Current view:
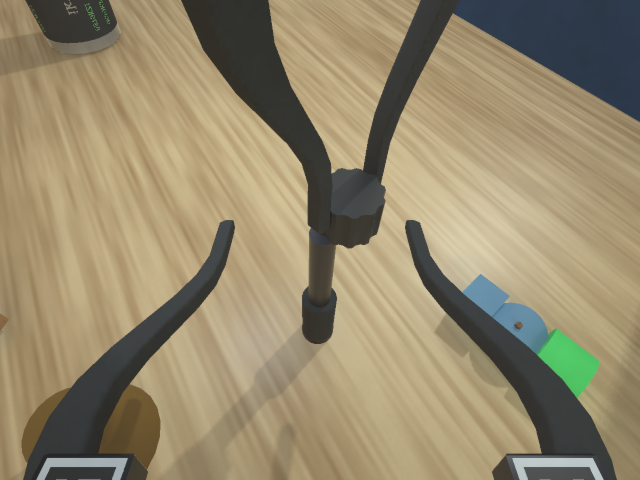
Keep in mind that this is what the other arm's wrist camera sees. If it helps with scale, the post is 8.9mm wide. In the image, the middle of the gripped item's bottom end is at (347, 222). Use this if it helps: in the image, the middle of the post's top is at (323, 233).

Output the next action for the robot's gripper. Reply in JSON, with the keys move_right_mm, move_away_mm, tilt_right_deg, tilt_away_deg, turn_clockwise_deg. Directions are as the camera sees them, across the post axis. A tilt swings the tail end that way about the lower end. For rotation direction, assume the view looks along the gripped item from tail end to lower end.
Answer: {"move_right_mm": -7.1, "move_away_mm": -3.6, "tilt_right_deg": 0, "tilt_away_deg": 0, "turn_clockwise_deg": 0}
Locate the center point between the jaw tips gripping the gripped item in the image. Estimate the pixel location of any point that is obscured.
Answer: (345, 207)
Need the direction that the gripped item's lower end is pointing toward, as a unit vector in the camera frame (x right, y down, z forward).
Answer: [-0.03, 0.59, 0.80]
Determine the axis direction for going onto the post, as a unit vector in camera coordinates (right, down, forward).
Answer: [-0.03, 0.59, 0.81]
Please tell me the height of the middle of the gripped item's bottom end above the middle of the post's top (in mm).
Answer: 2.1 mm
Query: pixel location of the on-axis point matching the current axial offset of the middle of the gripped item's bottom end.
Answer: (323, 229)
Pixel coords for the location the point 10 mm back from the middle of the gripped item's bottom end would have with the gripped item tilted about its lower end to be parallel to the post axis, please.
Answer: (350, 200)
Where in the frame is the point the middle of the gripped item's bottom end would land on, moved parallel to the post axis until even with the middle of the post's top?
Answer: (346, 226)
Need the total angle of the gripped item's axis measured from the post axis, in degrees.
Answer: 0.2°
